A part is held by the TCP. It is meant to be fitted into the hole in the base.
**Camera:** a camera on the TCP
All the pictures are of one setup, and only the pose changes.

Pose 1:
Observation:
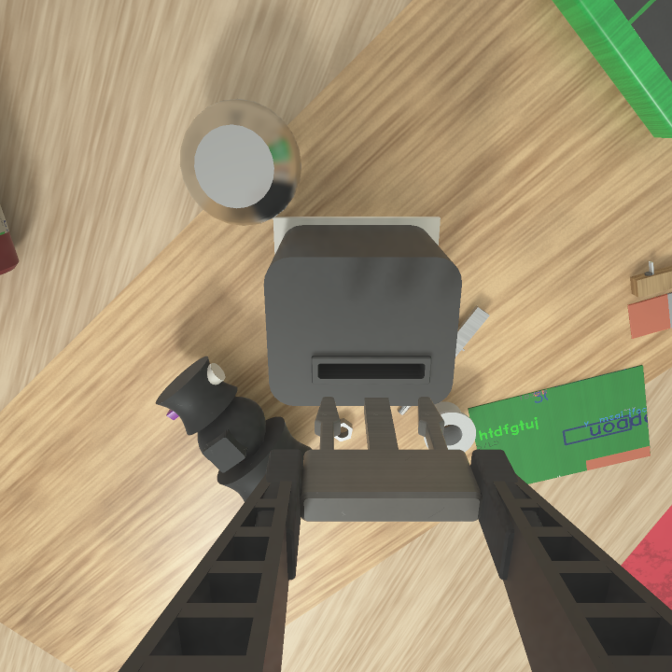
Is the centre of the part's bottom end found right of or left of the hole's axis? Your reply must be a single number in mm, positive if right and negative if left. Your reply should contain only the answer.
0.0
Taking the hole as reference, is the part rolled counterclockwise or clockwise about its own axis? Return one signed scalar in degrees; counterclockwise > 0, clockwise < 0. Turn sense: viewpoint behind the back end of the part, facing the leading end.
0.0
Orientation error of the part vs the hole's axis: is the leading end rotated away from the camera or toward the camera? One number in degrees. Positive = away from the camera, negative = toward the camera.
0.0
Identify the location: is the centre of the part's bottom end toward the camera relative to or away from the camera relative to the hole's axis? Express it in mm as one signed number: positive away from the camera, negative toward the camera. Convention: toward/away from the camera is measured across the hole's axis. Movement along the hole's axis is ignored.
0.0
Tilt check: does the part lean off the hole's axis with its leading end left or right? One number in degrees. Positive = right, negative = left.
0.0
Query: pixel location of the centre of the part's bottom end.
[376, 404]
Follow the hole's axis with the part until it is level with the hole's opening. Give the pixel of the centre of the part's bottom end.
[371, 371]

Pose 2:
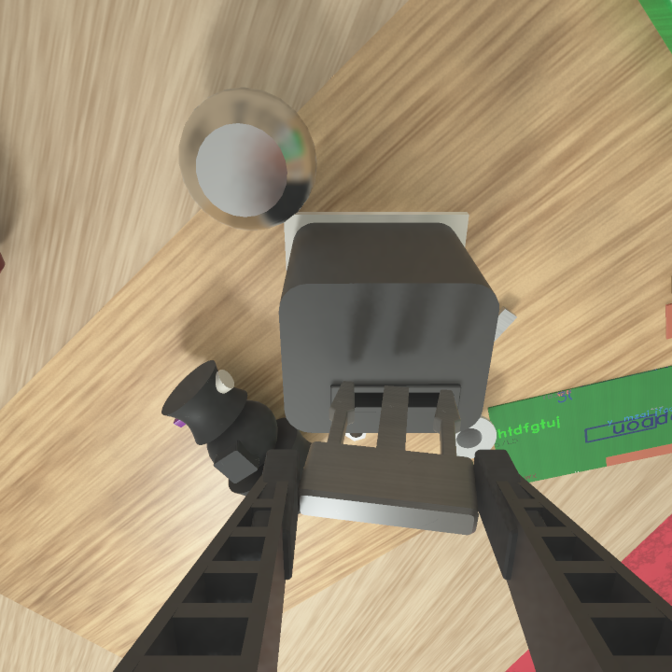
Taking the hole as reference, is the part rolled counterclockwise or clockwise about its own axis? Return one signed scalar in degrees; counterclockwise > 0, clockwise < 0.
0.0
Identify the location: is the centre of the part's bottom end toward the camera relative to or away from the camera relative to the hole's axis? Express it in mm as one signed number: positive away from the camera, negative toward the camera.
-8.1
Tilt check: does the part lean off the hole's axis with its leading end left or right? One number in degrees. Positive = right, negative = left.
8.9
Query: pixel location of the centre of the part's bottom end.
[396, 392]
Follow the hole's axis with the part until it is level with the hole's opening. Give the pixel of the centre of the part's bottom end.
[393, 379]

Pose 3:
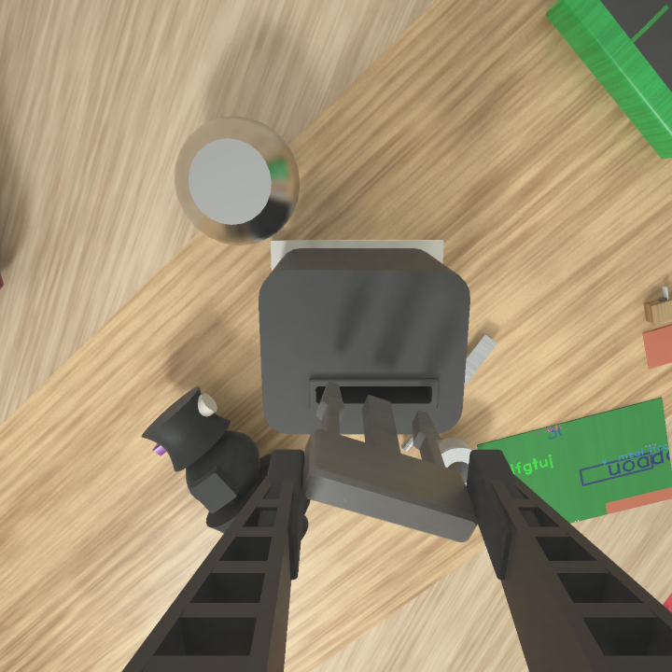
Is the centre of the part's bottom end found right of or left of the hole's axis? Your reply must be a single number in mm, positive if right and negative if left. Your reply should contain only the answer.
0.2
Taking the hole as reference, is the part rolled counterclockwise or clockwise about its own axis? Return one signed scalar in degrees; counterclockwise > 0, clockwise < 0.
-19.6
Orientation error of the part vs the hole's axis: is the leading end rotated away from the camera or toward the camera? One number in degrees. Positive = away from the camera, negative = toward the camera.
-5.8
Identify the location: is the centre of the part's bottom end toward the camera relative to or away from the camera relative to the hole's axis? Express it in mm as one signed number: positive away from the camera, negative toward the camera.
-0.1
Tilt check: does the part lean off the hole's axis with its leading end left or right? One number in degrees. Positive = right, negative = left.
1.1
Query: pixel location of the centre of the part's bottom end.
[376, 404]
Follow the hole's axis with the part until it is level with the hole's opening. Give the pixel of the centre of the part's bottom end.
[374, 394]

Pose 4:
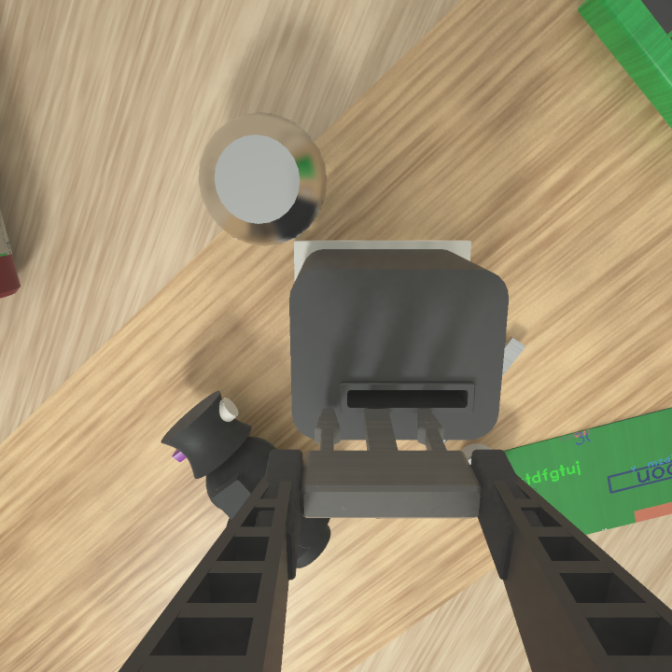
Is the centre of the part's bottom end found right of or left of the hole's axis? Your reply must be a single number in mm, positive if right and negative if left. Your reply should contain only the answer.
-10.8
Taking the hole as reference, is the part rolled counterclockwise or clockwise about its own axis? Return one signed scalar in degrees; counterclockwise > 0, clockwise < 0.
0.0
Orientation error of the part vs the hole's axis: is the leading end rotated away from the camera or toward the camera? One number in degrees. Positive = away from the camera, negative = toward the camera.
0.0
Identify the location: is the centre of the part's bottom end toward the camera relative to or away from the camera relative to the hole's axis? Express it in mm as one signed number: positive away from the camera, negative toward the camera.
2.1
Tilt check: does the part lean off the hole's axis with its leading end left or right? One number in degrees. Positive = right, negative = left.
0.0
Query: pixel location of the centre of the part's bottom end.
[375, 416]
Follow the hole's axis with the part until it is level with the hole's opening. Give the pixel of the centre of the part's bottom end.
[375, 413]

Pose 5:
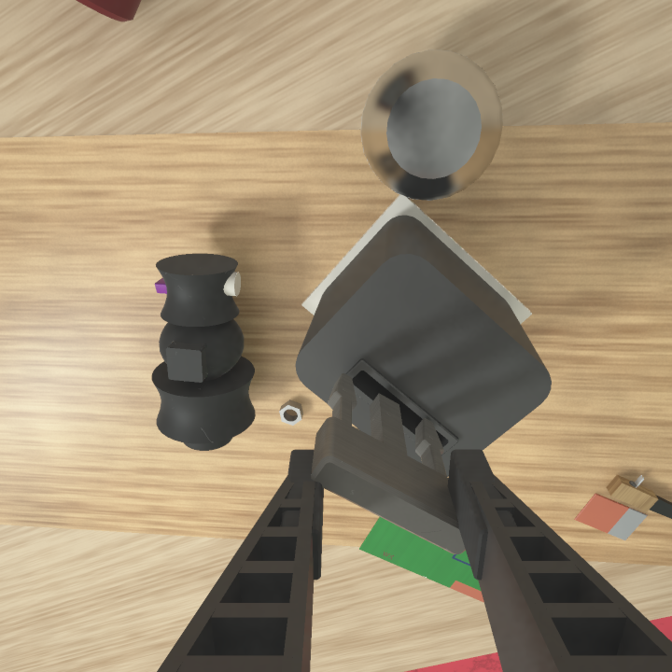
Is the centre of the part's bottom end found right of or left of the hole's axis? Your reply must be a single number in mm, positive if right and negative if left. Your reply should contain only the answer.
-5.1
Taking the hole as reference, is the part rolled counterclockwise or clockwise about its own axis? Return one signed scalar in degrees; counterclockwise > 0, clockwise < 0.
9.8
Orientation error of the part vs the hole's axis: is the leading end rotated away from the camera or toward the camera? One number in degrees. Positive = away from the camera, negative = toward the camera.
1.4
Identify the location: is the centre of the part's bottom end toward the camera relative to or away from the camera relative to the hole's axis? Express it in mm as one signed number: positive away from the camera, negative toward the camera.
-4.2
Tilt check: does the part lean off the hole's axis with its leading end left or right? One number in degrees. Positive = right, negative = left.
-4.2
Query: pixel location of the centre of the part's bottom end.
[384, 404]
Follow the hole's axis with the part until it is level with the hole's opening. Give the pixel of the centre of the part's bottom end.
[384, 400]

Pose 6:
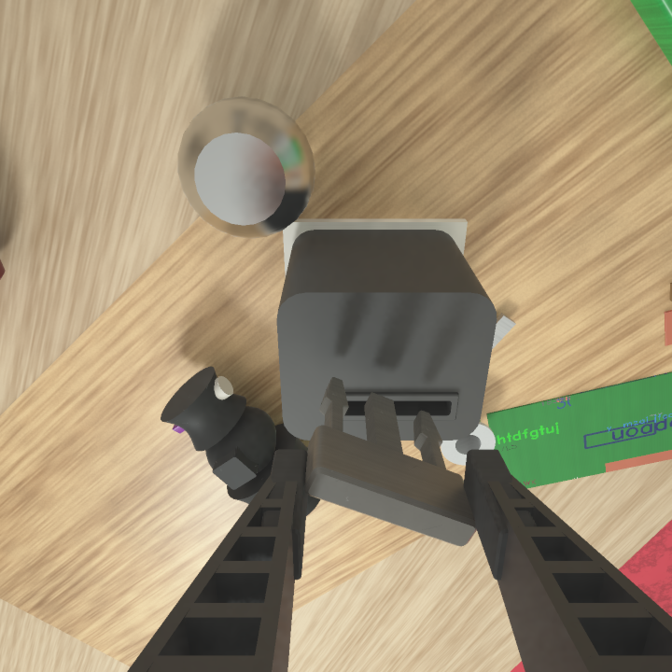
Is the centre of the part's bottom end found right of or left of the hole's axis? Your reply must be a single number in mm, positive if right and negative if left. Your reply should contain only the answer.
-4.3
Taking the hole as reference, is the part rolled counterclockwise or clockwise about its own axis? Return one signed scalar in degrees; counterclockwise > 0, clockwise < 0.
-22.9
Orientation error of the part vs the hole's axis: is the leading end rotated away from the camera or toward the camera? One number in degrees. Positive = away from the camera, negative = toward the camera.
5.8
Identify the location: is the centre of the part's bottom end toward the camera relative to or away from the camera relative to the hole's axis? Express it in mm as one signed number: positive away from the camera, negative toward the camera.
-7.6
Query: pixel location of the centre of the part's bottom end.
[378, 402]
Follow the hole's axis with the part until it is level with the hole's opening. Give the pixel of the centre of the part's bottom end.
[377, 390]

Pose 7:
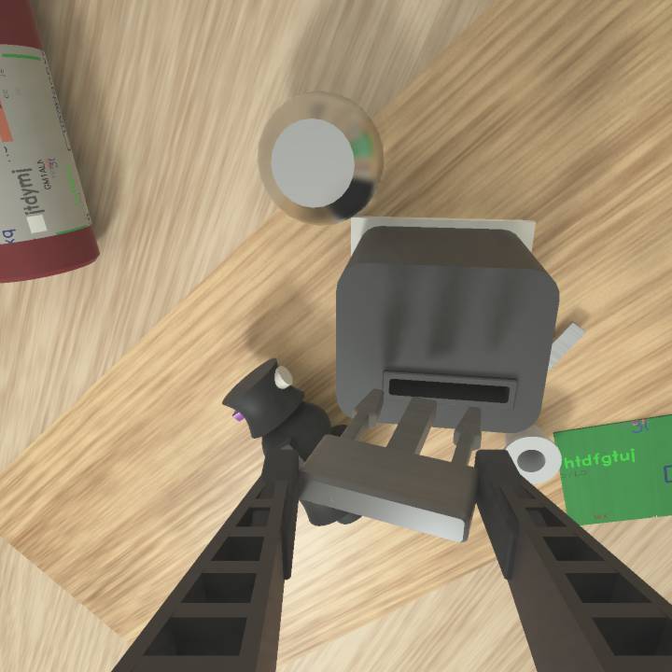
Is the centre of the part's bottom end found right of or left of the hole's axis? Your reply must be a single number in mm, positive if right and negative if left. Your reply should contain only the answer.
-7.3
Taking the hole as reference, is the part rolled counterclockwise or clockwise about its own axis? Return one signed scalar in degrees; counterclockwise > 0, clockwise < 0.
0.0
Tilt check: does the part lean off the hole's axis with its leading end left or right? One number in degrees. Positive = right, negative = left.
13.2
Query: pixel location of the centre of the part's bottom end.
[424, 405]
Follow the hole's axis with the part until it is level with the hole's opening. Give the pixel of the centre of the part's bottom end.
[424, 389]
